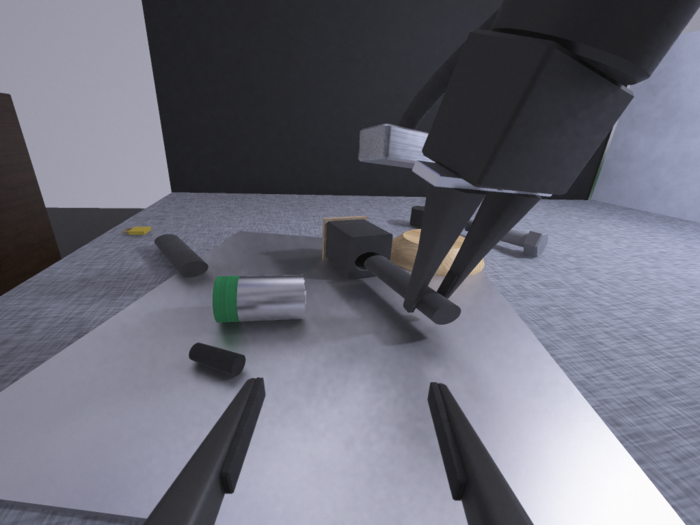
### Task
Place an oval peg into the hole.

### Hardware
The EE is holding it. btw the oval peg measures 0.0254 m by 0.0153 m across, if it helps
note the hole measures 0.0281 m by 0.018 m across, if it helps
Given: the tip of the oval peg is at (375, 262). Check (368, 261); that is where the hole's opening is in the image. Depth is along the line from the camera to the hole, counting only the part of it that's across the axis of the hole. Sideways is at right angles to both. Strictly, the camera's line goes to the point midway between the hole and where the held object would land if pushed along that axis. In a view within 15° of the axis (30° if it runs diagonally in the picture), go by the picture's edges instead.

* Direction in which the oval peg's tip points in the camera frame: [-0.43, -0.37, 0.83]
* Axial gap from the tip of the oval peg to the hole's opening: 11.4 mm
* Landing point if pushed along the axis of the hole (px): (370, 258)
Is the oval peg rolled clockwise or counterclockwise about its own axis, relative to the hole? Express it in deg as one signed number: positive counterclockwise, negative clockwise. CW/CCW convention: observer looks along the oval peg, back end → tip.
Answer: -4.9
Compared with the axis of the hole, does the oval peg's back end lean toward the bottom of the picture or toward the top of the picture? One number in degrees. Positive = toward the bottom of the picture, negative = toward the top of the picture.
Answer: 0.0
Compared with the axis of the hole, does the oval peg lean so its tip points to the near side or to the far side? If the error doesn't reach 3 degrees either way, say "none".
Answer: none
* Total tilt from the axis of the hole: 0.0 degrees
